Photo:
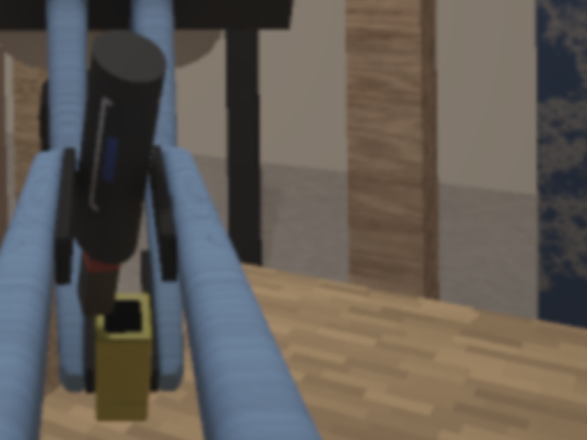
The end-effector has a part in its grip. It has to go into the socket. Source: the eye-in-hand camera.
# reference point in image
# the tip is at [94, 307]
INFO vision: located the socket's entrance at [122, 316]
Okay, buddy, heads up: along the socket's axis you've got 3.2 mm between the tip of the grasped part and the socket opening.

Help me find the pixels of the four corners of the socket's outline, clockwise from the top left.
[104, 301], [139, 300], [141, 331], [105, 332]
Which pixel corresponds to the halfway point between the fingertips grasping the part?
[112, 165]
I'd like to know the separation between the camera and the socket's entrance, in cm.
15.2 cm
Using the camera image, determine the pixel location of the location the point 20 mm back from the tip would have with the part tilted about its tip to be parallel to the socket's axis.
[93, 224]
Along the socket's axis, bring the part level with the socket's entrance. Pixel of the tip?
[94, 319]
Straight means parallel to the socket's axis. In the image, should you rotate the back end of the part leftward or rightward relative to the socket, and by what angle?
Leftward, 6°
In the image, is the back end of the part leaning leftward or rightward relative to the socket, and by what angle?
Rightward, 6°
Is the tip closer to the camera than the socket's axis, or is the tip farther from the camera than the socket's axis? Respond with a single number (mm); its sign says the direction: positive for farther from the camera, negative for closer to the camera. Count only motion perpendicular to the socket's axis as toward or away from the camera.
-0.7
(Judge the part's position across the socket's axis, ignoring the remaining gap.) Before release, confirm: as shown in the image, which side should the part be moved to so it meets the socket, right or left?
Right
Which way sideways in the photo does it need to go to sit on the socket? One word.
right
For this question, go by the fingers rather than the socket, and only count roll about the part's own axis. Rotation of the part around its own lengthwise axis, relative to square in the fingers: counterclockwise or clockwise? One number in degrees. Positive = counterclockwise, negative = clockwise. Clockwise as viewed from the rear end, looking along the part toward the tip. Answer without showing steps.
12
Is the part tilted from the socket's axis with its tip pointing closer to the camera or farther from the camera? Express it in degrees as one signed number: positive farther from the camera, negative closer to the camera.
-7
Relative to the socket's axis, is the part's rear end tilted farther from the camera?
Yes
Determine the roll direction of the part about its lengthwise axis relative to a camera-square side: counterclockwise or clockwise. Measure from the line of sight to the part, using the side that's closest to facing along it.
Counterclockwise
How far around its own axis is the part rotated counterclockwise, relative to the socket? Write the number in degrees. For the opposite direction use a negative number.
12
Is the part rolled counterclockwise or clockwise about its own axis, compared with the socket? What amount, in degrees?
12° counterclockwise
